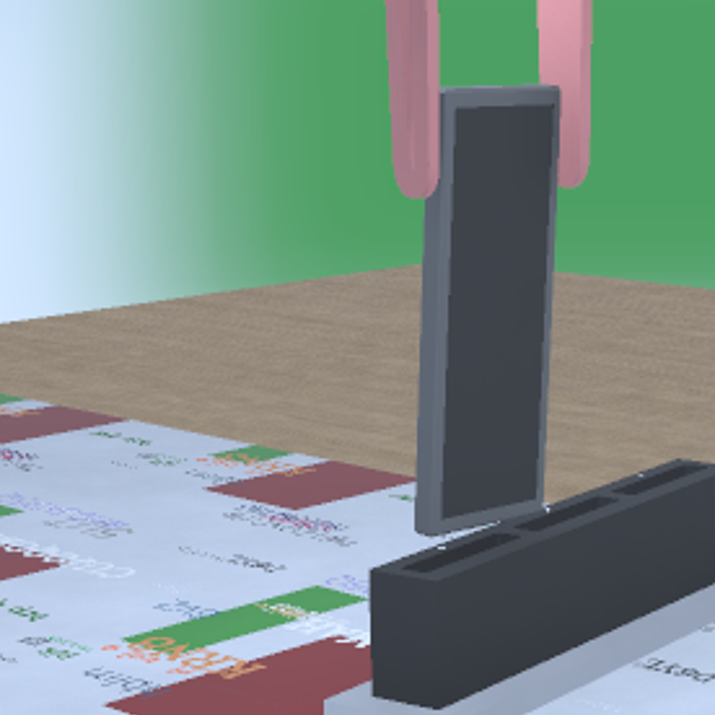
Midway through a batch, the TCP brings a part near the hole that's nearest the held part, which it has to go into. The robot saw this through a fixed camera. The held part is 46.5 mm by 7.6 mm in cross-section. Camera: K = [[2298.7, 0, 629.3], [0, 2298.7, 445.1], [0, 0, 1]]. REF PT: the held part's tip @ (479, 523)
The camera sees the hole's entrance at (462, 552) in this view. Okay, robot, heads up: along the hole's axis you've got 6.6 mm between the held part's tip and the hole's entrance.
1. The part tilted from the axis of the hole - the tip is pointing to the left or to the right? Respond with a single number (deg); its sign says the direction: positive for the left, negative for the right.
3

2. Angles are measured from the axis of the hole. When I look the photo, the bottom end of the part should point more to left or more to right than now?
right

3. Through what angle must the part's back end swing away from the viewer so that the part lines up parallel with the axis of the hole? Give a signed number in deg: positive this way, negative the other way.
1

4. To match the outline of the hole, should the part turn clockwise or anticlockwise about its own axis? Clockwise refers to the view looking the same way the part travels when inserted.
Anticlockwise

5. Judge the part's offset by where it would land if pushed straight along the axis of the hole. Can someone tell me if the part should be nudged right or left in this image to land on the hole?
It should be nudged left.

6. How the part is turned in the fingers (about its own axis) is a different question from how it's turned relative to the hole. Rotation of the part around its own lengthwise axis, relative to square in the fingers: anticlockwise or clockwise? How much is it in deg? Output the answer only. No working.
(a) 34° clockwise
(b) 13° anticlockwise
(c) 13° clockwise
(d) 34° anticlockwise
b

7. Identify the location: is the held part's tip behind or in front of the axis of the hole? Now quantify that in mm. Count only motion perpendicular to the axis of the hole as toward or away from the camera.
Hard to tell from this view: somewhere between 2.0 mm in front and 11.0 mm behind. I'd look again from closer, or from another side.
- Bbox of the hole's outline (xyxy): [401, 533, 521, 572]
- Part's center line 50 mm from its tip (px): (486, 354)
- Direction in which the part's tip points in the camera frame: [-0.05, 0.97, 0.22]
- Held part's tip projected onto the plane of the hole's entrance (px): (480, 544)
